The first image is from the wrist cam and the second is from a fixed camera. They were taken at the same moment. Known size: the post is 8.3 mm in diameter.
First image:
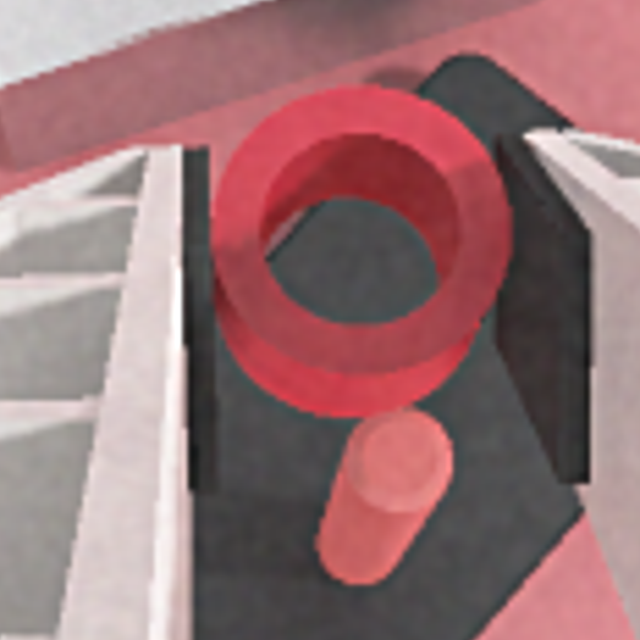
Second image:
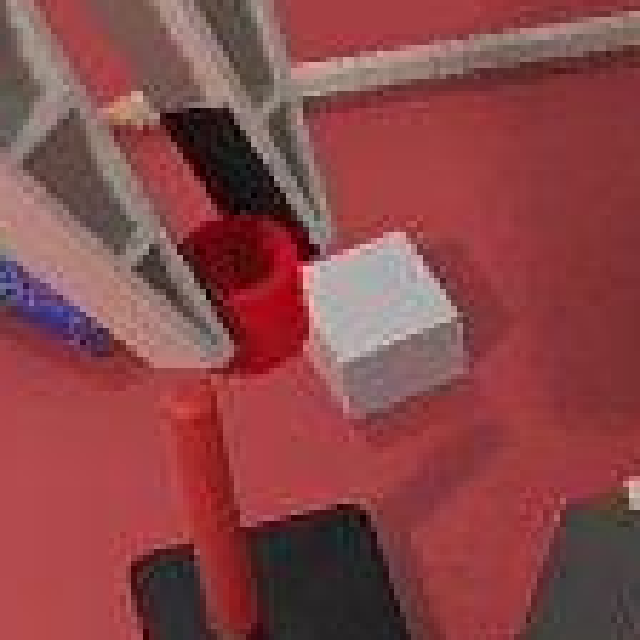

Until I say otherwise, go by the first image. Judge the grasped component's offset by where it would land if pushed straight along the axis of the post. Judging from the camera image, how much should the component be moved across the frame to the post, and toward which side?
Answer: 4.5 mm toward the right
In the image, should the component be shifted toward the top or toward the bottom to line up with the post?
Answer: Toward the bottom
